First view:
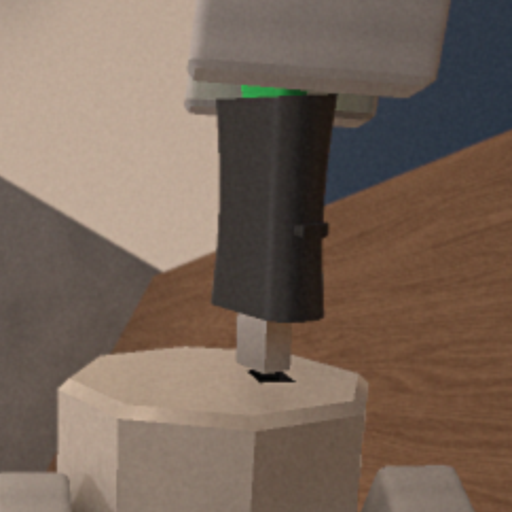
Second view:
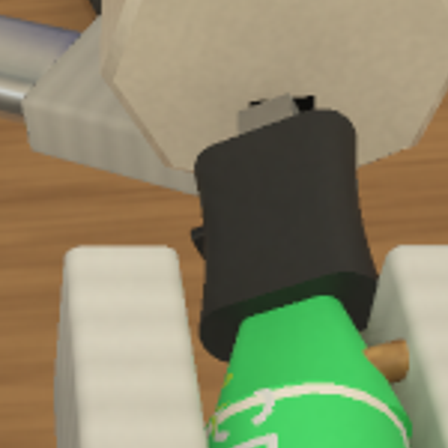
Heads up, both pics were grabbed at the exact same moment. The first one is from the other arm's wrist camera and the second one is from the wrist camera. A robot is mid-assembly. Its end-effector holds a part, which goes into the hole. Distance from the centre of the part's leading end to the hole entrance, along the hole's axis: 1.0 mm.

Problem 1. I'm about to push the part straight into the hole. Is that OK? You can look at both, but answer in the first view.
Not yet. Twist the part 19.7° clockwise, as seen from its back end. Shift the part 1 mm to the right and 1 mm away from the viewer. Then slide it straight in.
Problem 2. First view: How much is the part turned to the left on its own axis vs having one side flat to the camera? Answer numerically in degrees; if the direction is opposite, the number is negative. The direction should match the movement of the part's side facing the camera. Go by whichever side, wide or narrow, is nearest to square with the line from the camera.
-35.5
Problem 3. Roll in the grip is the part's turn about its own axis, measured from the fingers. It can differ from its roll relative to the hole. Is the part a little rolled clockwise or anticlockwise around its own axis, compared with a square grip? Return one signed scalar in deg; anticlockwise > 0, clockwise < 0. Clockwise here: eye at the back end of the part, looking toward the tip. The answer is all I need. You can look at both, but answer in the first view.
30.2
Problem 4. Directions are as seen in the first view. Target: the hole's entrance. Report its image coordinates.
(270, 376)
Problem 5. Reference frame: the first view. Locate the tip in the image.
(262, 366)
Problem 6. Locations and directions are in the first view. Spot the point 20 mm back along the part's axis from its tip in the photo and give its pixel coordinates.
(273, 114)
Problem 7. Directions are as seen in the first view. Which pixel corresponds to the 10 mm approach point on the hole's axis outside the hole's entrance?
(277, 256)
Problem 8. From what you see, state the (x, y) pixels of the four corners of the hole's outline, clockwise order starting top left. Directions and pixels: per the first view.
(245, 370), (280, 369), (296, 382), (259, 383)
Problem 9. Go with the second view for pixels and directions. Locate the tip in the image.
(269, 114)
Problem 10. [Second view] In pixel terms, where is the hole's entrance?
(282, 115)
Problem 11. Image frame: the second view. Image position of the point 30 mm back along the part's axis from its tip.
(302, 429)
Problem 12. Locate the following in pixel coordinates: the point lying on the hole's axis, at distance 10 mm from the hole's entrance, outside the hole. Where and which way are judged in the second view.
(296, 203)
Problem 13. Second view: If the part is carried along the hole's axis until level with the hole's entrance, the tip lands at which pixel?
(268, 105)
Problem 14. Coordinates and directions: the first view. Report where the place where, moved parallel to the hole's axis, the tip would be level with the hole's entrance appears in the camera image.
(261, 379)
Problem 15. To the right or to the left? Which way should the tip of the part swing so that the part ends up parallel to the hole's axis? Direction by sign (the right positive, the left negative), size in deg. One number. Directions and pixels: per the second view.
-1.4
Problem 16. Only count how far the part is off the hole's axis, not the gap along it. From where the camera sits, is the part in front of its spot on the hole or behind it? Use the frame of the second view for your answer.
in front
